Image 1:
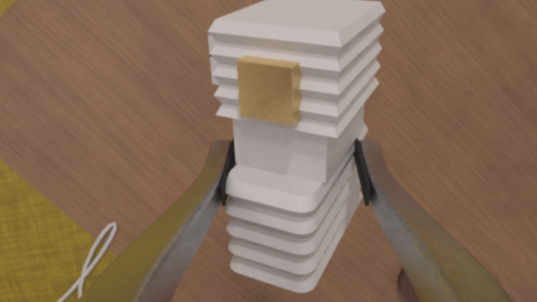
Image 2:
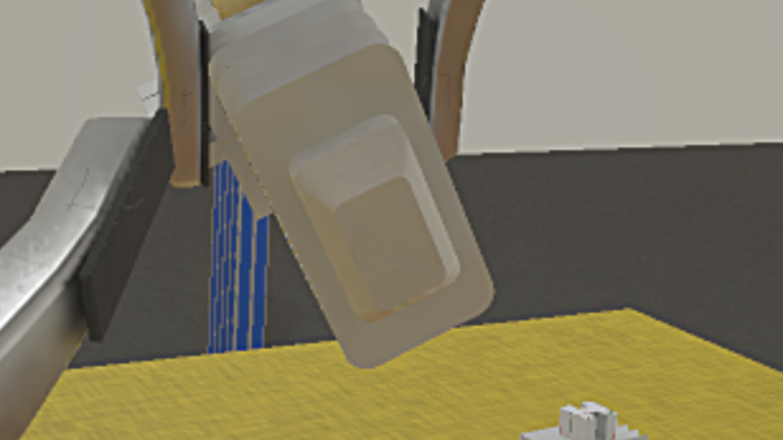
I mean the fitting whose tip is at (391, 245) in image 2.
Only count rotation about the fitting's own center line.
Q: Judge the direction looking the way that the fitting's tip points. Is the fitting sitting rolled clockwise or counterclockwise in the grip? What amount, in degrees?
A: 24 degrees clockwise
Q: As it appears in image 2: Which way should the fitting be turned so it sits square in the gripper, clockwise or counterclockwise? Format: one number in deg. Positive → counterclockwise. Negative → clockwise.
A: -24
